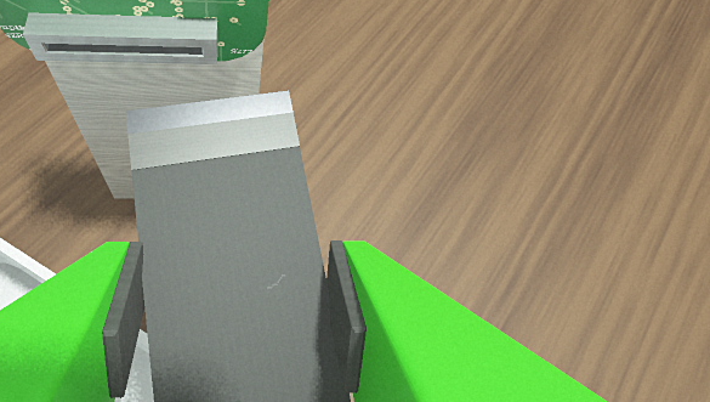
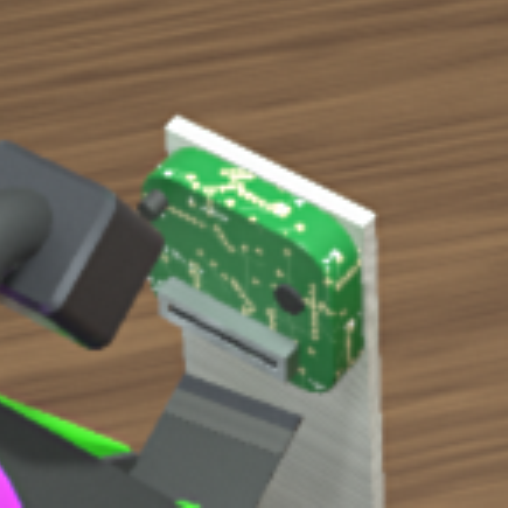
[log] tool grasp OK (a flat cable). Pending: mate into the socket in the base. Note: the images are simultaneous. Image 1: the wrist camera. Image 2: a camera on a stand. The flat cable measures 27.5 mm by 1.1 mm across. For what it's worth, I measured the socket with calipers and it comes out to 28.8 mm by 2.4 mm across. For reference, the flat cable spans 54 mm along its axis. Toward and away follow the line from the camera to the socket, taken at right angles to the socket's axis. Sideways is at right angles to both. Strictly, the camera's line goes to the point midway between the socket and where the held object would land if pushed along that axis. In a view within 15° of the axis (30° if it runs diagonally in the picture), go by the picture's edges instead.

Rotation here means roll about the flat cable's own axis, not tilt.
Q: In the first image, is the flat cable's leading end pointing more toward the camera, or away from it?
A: Away
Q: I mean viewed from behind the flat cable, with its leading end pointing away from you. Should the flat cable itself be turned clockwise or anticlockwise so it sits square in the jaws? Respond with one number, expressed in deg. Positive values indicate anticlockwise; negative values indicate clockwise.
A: 3
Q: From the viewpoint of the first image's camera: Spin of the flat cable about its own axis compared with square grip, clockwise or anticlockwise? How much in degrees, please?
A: Clockwise, 3 degrees
